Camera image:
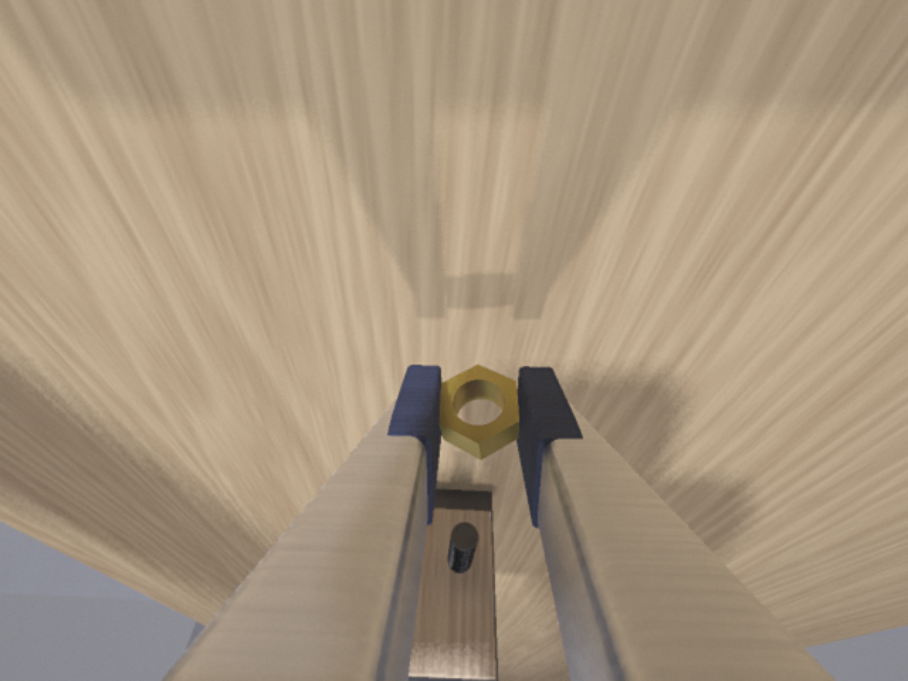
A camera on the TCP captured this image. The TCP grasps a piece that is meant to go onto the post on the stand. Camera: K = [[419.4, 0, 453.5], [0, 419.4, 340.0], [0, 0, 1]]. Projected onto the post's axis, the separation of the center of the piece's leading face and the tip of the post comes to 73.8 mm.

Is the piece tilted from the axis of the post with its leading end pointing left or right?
right
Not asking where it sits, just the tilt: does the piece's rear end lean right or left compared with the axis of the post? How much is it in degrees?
7.4° left
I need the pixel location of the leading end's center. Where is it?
x=480, y=420
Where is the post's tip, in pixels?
x=464, y=535
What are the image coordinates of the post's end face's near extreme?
x=462, y=550
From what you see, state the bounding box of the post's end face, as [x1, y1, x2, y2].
[451, 521, 478, 550]
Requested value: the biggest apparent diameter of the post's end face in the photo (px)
29
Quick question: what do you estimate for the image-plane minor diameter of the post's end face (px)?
27
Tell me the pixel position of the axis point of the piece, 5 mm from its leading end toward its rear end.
x=479, y=409
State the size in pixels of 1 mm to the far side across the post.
3.0
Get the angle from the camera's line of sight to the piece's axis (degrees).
26.7
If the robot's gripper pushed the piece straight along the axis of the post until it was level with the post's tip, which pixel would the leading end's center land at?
x=459, y=535
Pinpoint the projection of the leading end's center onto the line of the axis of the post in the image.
x=489, y=420
